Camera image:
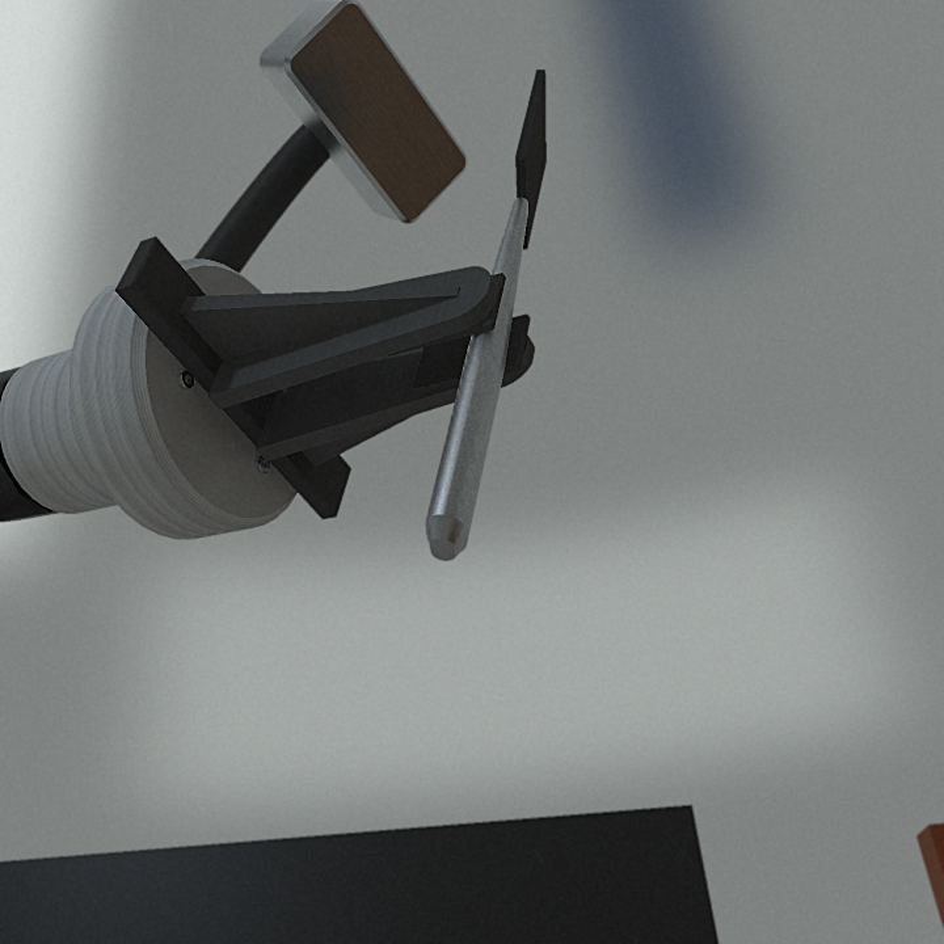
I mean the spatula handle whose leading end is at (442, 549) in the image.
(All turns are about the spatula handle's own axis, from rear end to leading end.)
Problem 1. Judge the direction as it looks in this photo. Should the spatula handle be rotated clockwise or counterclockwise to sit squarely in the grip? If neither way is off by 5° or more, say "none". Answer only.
Counterclockwise
